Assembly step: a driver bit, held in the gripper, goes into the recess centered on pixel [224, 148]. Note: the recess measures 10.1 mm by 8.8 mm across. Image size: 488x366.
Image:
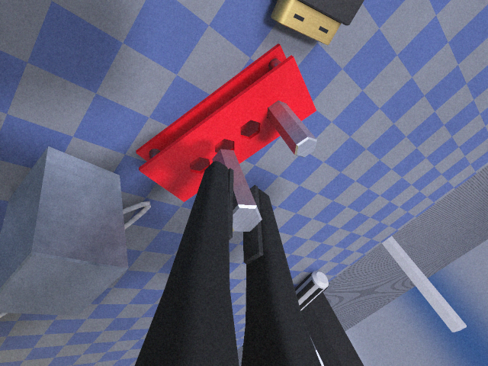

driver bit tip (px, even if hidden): [225, 159]
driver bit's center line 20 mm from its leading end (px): [233, 186]
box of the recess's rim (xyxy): [214, 139, 234, 156]
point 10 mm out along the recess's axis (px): [232, 162]
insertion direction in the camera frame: [-0.33, -0.68, 0.66]
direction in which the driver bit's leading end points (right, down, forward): [-0.17, -0.48, 0.86]
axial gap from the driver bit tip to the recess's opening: 17.9 mm
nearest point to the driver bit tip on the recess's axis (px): [238, 175]
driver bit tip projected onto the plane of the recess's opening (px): [211, 131]
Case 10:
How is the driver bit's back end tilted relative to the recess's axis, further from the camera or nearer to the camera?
nearer
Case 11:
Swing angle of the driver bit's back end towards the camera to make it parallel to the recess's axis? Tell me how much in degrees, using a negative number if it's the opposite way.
-19
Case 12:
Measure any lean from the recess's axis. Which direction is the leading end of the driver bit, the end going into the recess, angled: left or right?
right
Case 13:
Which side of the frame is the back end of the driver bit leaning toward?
Left
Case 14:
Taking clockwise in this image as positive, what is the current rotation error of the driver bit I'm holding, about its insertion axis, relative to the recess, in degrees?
-15°
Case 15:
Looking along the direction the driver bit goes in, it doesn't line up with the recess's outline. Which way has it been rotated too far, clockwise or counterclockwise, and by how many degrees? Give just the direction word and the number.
counterclockwise 15
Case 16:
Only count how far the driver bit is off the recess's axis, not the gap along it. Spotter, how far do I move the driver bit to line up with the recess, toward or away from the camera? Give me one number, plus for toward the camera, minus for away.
-11.1 mm
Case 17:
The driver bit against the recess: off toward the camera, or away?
toward the camera
